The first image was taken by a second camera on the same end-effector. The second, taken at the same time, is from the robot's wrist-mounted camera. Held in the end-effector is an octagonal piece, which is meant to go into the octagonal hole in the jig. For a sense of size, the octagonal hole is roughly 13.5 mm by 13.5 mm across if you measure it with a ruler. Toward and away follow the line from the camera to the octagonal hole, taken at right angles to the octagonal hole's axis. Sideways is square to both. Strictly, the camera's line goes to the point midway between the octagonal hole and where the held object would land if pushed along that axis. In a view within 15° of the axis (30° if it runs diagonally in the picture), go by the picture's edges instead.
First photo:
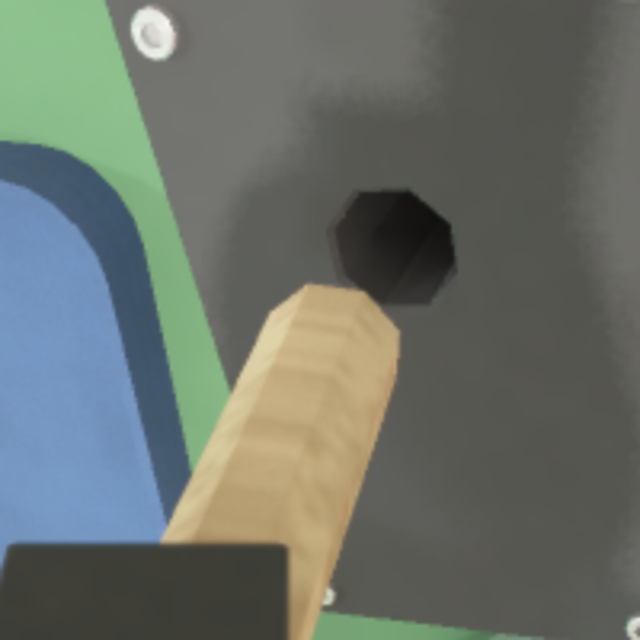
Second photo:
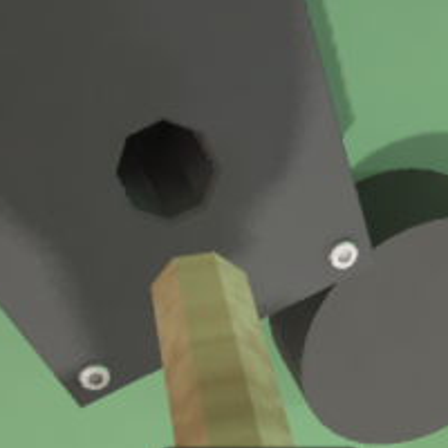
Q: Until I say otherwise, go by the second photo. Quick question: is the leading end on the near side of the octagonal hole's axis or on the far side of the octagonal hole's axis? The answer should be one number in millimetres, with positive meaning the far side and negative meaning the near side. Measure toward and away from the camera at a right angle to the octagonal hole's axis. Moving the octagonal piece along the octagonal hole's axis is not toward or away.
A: 3.8
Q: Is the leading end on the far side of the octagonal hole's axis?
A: yes
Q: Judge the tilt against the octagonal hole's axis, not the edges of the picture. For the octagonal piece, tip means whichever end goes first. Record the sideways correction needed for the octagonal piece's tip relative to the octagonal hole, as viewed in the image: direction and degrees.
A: Left, 8°
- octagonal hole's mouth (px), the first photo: [393, 253]
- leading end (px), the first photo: [334, 344]
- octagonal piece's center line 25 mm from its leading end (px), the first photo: [263, 522]
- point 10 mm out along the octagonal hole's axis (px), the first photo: [361, 301]
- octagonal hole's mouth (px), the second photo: [167, 173]
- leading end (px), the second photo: [201, 294]
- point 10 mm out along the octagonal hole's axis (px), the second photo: [185, 206]
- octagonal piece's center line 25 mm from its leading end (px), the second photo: [229, 426]
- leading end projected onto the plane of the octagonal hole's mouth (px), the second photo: [157, 207]
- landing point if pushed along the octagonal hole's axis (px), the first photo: [417, 218]
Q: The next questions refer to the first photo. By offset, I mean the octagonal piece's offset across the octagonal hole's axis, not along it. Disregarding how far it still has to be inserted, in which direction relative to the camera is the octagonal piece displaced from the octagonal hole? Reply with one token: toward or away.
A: toward
